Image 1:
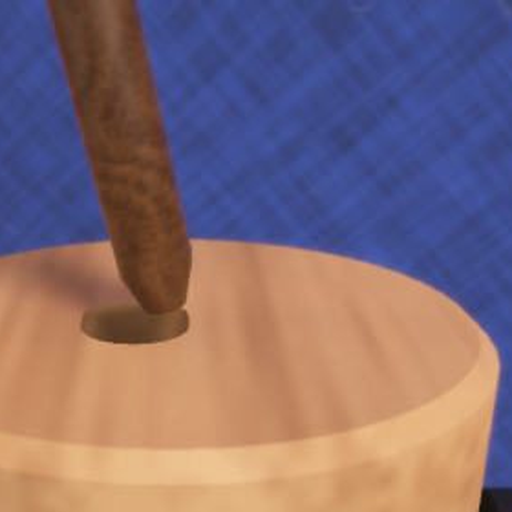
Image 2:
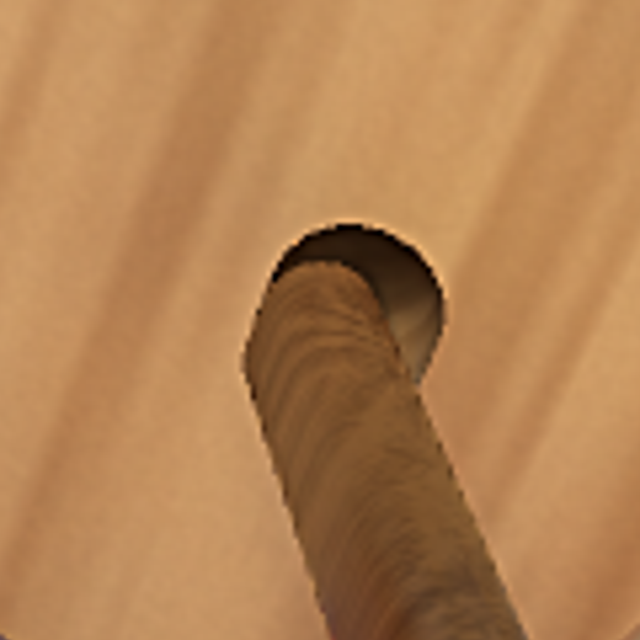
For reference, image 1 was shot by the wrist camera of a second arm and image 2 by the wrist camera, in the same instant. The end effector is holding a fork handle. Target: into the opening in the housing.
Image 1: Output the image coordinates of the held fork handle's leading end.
(165, 299)
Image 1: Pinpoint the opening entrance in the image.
(135, 320)
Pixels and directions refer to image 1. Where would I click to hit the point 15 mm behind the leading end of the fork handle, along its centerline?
(127, 143)
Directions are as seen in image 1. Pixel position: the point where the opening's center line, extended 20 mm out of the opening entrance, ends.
(131, 99)
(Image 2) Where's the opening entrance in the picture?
(348, 327)
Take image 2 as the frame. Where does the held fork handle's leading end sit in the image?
(301, 314)
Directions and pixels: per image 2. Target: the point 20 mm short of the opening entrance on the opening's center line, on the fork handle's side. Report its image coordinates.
(309, 488)
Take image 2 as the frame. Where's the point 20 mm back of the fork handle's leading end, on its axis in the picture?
(356, 457)
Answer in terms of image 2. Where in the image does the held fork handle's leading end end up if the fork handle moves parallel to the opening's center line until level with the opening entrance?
(306, 298)
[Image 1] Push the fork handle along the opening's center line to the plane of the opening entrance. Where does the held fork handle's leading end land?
(165, 322)
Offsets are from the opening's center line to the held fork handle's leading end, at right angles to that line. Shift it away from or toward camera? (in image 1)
Away
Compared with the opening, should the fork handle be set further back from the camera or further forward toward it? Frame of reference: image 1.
Further back
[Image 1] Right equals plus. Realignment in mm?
-2.8 mm
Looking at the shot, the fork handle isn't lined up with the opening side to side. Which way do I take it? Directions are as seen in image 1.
Left
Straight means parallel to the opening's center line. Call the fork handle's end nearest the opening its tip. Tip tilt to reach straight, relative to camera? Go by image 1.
8° toward the camera.
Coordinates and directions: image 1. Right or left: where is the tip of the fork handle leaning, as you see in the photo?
right
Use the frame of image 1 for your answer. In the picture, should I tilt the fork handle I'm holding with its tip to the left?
Yes
